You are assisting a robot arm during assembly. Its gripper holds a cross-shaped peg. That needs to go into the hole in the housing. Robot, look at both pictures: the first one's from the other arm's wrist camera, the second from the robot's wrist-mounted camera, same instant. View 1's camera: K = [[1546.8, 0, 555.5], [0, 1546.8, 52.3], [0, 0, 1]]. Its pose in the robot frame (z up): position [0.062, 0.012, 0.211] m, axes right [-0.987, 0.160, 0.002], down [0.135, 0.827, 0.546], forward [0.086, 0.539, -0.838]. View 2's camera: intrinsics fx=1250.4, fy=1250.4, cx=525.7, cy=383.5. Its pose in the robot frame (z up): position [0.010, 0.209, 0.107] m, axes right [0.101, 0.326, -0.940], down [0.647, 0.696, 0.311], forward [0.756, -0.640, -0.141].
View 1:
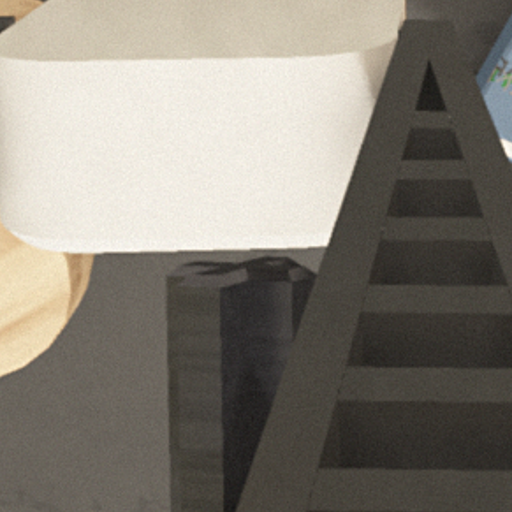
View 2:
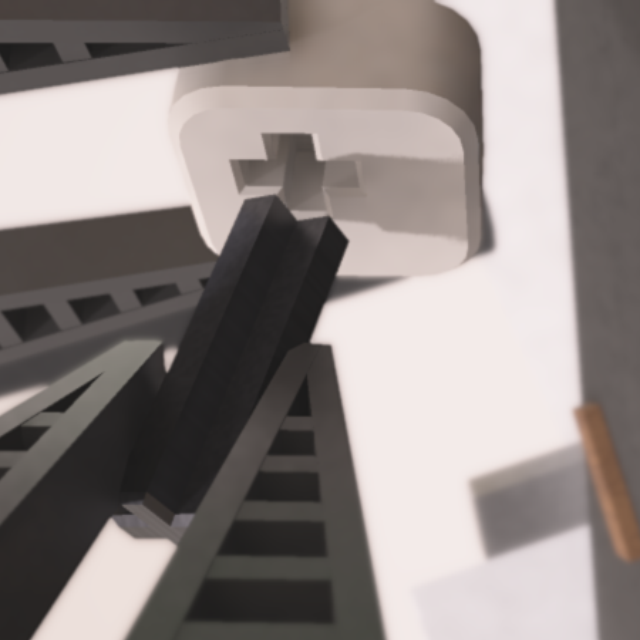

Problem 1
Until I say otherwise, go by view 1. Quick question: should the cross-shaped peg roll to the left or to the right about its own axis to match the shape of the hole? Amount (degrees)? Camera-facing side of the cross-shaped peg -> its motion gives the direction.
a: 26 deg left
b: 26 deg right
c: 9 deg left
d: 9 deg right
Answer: b
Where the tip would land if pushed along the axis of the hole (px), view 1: (238, 200)
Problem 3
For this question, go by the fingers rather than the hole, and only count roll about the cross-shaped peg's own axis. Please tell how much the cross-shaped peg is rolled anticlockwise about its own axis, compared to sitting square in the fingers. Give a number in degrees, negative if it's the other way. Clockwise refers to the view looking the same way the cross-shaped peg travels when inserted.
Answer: 26
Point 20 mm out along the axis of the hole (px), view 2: (278, 321)
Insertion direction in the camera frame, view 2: [0.01, -0.85, 0.53]
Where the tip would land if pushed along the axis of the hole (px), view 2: (300, 188)
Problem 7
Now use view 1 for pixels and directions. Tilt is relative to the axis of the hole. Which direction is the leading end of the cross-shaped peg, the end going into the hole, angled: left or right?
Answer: right
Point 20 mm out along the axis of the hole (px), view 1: (268, 410)
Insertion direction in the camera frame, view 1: [0.00, -0.98, -0.22]
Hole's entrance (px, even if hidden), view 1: (258, 200)
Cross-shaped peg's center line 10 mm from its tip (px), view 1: (243, 377)
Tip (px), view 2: (295, 229)
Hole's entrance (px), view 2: (298, 178)
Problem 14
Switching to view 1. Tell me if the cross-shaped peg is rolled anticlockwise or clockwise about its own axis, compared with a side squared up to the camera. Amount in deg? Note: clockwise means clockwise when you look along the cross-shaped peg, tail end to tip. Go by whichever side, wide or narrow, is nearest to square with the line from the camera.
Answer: Anticlockwise, 34 deg
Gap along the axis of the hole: 6 mm
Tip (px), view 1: (241, 265)
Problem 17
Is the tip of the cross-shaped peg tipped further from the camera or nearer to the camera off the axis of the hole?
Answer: Further
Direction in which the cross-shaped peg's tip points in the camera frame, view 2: [0.22, -0.83, 0.52]
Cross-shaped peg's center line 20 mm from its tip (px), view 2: (235, 373)
